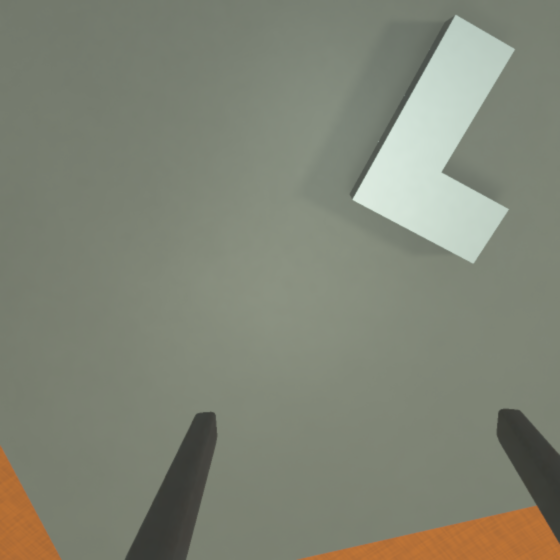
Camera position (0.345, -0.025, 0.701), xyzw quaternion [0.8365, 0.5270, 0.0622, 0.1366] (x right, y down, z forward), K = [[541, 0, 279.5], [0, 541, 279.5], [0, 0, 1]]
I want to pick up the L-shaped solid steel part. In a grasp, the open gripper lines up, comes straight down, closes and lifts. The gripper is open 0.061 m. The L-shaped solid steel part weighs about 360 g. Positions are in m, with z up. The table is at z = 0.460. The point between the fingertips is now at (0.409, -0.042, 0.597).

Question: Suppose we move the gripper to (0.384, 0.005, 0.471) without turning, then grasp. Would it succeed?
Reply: Yes

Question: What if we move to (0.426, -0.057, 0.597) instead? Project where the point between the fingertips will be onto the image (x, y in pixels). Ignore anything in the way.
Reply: (326, 505)

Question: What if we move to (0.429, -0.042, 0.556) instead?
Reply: (368, 401)

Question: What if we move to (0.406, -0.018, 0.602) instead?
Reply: (466, 383)

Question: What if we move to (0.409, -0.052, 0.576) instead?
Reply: (313, 394)

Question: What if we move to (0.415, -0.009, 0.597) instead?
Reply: (510, 388)

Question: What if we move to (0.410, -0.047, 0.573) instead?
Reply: (330, 385)

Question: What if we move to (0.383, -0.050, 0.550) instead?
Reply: (281, 272)
